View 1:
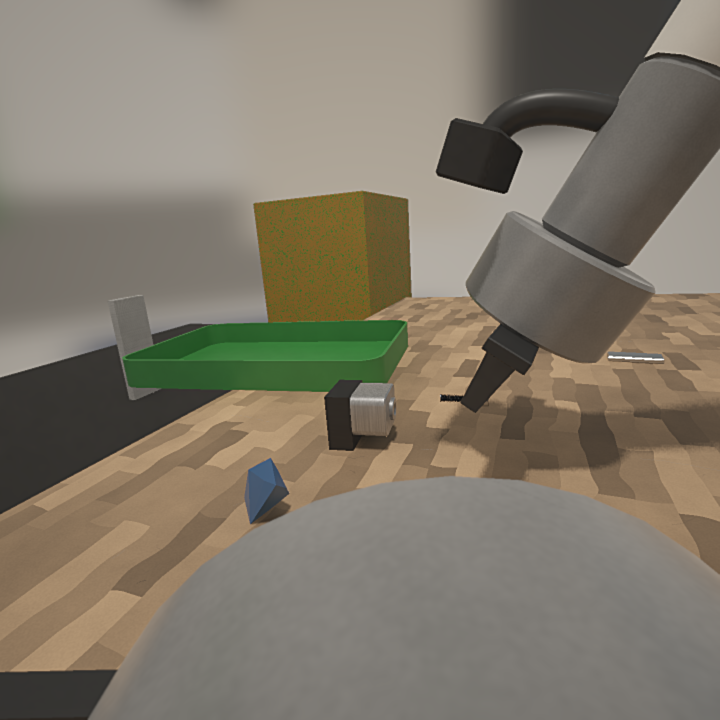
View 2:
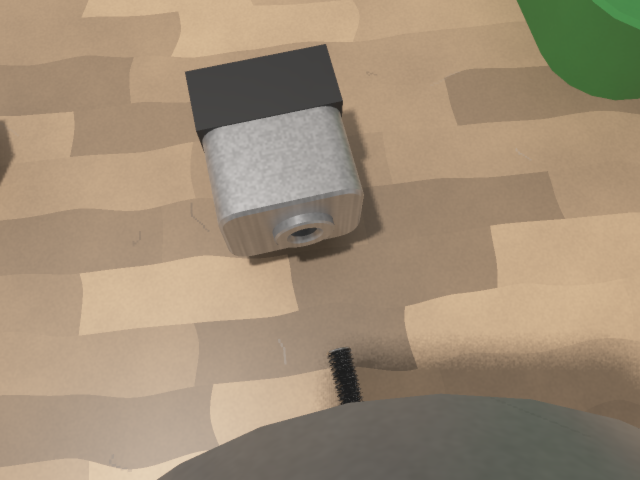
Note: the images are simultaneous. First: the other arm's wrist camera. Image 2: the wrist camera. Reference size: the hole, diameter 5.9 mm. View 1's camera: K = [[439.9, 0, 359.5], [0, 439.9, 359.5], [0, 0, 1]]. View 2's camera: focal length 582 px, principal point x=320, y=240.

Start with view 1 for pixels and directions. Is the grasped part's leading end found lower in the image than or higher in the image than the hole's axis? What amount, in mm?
Higher, 7.2 mm

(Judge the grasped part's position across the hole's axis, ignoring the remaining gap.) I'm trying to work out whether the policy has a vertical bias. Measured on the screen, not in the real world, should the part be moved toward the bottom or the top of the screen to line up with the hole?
Bottom

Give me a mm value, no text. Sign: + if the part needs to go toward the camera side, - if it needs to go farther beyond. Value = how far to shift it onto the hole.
-2.4

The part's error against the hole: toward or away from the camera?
Toward

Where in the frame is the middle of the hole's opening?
x=395, y=408

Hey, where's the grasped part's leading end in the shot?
x=440, y=397

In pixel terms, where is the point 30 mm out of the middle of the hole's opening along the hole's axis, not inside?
x=445, y=410

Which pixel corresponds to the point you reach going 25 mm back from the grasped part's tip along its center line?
x=484, y=399

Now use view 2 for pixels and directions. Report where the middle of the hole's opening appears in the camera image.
x=305, y=235

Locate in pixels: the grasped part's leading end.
x=338, y=349

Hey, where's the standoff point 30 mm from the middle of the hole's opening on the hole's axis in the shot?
x=339, y=372

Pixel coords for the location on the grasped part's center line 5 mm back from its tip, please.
x=345, y=376

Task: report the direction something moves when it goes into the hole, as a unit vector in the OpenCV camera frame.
[-0.23, -0.91, 0.34]

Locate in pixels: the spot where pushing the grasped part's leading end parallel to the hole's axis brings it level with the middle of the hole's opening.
x=306, y=221

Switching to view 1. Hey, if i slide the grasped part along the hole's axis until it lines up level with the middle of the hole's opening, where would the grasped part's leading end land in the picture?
x=394, y=396
